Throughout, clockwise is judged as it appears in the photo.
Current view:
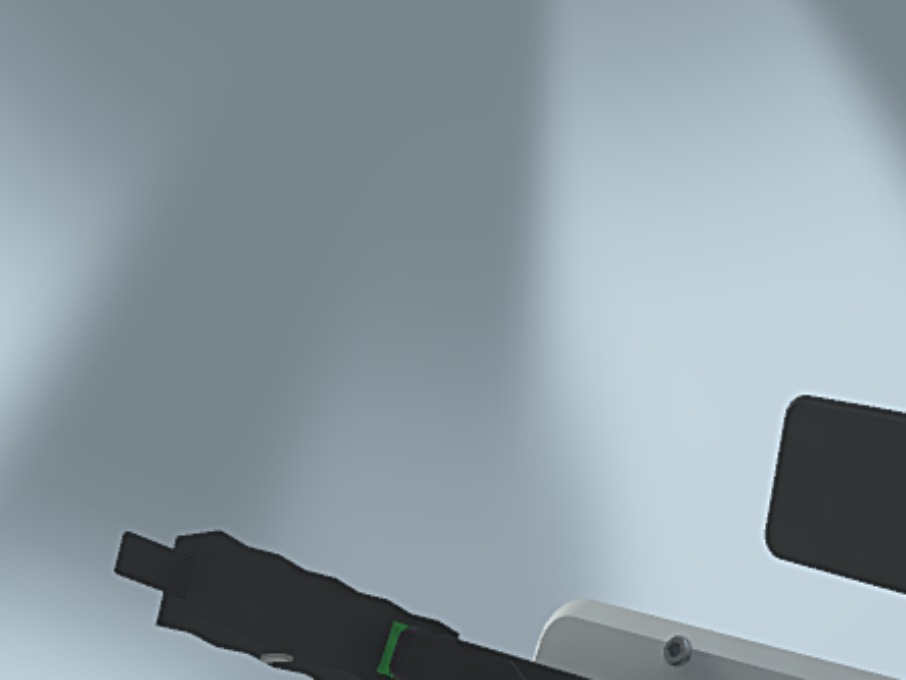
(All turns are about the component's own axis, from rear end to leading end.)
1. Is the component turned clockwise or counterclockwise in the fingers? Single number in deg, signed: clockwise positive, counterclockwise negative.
-14.8
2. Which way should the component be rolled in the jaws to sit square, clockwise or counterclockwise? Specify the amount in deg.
Clockwise, 14.8°
